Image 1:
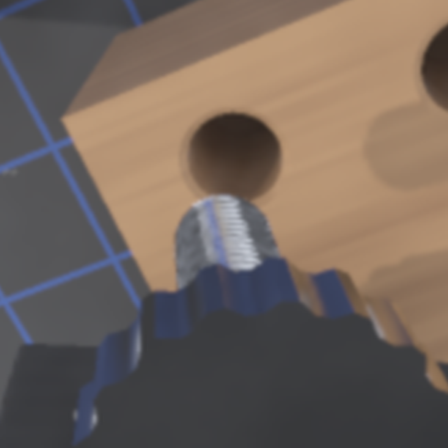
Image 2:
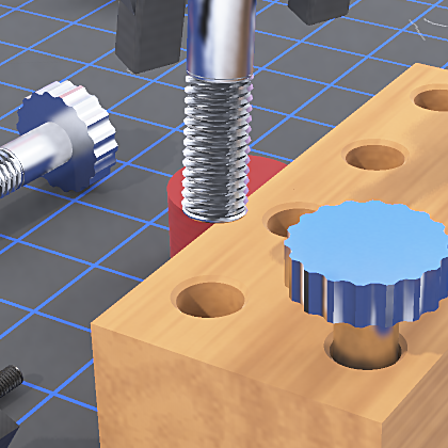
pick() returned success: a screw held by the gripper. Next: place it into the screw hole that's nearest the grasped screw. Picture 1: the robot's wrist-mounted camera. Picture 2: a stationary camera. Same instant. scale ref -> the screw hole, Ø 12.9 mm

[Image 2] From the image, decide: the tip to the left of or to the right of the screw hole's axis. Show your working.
Tip at (214, 212), screw hole at (210, 295)
Gap along the axis ≈ 19.4 mm
Pushed straight in, it lands at (217, 303)
Its miss has a component of 7.0 px to the right
Scale that way ≈ 5.37 px/mm
Offset = 7.0 / 5.37 = 1.3 mm
Answer: right
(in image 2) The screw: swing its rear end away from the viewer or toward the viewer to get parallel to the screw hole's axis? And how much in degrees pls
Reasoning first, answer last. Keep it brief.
Tip at (214, 212)
30 mm back along its center line: (220, 50)
If it were straight, that would be at (209, 58)
The difference has a component of 10.2 px away from the viewer
At about 2.39 px/mm, that's 10.2 / 2.39 = 4.3 mm
Its rear end leans asin(4.3 / 30) = 8° that way, so its tip points toward the viewer
Answer: 8 degrees toward
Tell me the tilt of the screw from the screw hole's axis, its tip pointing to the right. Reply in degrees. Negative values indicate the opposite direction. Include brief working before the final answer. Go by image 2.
Tip at (214, 212)
30 mm back along its center line: (220, 50)
If it were straight, that would be at (209, 58)
The difference has a component of 11.2 px to the right
At about 5.85 px/mm, that's 11.2 / 5.85 = 1.9 mm
Its rear end leans asin(1.9 / 30) = 4° that way, so its tip points to the left
Answer: -4
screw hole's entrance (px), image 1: (234, 161)
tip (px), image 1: (223, 240)
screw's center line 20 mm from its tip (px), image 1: (236, 306)
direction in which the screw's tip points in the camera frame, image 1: [-0.12, -0.41, 0.90]
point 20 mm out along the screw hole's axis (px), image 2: (206, 202)
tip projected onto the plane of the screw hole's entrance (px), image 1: (232, 181)
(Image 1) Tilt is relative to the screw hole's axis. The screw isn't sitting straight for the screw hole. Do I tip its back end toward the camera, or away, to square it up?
Away
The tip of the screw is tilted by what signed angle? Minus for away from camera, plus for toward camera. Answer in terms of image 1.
-6°
